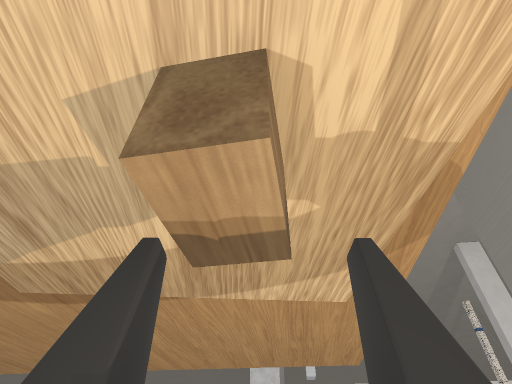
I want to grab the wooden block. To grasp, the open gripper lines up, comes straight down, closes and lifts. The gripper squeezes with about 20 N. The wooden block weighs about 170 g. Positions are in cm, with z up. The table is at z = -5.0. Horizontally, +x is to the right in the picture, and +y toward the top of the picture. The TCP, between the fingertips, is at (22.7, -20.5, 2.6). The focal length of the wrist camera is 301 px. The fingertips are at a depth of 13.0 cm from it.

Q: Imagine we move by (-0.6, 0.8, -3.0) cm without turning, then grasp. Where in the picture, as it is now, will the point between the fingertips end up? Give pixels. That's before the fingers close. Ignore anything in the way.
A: (243, 183)

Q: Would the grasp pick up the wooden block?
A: Yes.

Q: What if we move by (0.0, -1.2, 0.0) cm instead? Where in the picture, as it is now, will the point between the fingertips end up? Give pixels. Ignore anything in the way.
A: (256, 260)

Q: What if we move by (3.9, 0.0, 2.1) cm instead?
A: (356, 294)

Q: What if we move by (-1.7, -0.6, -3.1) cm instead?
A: (224, 200)

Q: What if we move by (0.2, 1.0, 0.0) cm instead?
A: (260, 234)
